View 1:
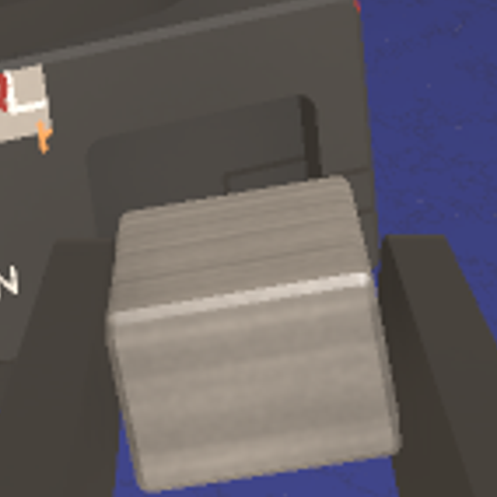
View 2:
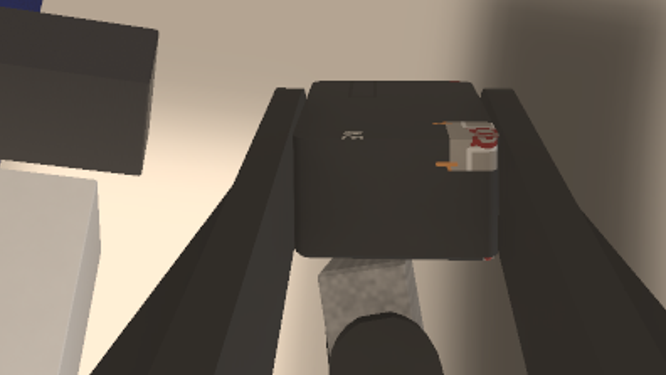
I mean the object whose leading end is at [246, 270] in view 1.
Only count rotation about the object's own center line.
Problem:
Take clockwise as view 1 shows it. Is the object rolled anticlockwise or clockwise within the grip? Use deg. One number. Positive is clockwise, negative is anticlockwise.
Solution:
-9

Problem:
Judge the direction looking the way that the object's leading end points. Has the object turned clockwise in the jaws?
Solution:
no

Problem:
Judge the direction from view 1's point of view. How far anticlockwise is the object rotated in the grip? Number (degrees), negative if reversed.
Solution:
9

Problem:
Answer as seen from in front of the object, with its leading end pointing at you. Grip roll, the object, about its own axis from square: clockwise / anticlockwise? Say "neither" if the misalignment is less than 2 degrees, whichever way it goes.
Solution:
clockwise
